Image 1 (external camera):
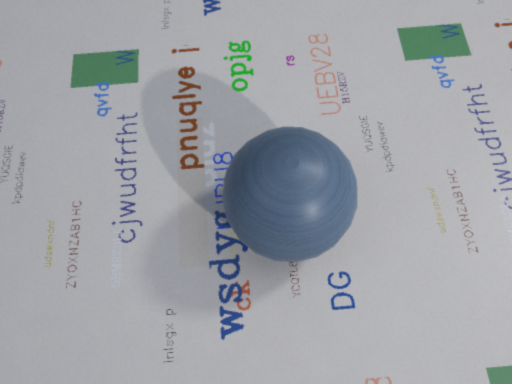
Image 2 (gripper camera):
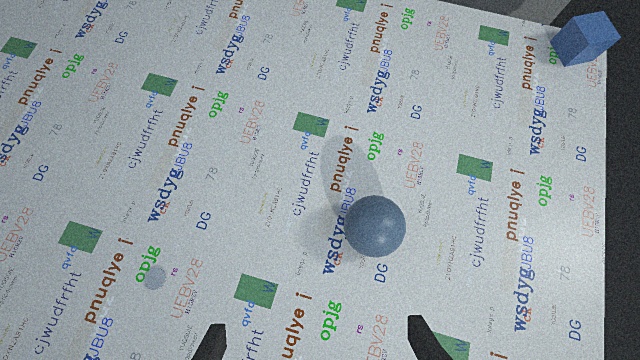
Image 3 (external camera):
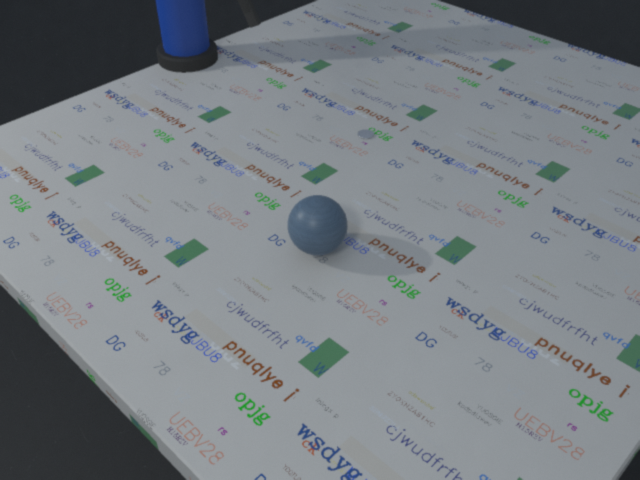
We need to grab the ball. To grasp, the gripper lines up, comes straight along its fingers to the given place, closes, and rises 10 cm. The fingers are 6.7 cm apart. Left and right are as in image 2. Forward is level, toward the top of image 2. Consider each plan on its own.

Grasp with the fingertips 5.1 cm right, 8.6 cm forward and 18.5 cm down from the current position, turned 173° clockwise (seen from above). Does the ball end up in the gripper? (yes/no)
yes

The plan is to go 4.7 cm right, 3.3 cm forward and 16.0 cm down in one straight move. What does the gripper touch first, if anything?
Nothing

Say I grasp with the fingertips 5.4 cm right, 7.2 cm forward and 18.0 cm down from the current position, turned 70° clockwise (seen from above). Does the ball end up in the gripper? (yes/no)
yes

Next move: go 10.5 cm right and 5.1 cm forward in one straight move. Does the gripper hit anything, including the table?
No

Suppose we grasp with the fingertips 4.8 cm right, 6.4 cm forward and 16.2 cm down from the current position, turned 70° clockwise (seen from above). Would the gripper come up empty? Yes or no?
Yes

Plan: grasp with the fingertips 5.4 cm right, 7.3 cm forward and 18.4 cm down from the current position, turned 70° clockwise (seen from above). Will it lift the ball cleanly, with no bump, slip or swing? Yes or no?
Yes
